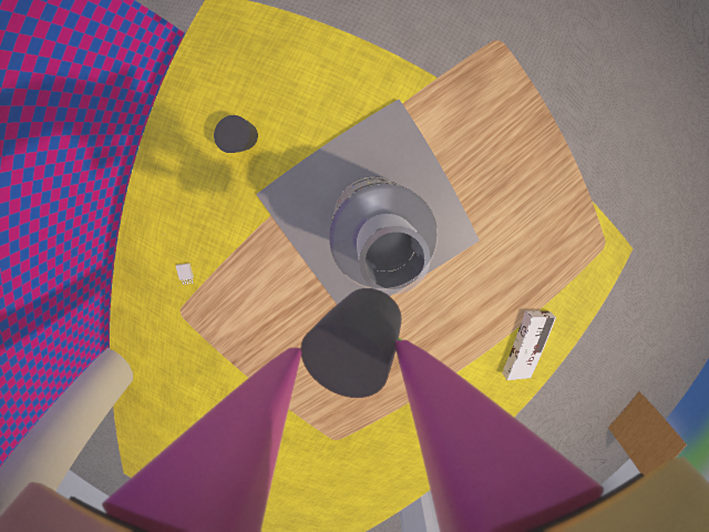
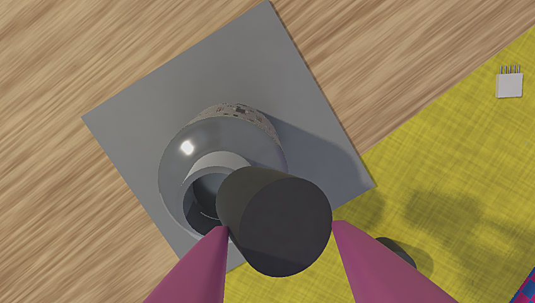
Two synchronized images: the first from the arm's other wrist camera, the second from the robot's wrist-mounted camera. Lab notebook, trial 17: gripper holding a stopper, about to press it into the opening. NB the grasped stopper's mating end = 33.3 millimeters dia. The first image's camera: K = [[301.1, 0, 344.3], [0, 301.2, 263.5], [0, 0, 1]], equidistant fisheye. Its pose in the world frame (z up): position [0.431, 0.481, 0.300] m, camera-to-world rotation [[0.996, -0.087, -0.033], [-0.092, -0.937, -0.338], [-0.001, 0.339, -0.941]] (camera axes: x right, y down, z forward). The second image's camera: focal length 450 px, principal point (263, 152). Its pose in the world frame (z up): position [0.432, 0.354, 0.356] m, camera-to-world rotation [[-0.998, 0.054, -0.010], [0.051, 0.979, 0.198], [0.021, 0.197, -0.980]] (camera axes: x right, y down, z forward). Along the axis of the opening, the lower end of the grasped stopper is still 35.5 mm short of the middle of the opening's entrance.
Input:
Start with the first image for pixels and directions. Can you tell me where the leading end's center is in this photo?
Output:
(371, 316)
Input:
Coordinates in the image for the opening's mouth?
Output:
(395, 261)
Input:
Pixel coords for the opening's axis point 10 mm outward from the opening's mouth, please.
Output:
(398, 267)
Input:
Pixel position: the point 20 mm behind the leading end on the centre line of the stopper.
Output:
(357, 339)
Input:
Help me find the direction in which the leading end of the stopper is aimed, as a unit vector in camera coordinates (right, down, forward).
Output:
[0.36, -0.35, 0.86]
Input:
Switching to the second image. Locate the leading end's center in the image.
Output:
(249, 200)
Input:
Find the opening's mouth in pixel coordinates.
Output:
(217, 206)
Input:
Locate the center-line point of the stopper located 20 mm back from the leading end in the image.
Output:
(268, 214)
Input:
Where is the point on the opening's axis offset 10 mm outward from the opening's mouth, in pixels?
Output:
(215, 212)
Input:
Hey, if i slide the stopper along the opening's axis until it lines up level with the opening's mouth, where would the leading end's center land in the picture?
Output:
(250, 178)
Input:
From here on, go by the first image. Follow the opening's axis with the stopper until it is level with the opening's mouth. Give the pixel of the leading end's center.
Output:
(366, 285)
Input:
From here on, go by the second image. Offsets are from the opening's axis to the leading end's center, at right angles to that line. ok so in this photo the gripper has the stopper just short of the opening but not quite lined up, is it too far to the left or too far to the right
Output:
too far to the right
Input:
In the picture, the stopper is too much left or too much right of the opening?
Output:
Too much right
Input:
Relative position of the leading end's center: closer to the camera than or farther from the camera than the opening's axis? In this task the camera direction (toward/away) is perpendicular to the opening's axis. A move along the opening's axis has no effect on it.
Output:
closer
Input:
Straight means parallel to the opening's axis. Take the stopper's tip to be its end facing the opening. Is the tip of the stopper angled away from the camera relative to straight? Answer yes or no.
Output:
yes
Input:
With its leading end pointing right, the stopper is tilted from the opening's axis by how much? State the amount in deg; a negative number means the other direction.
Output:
-21
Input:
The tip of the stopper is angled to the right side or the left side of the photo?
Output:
It is angled to the left side.
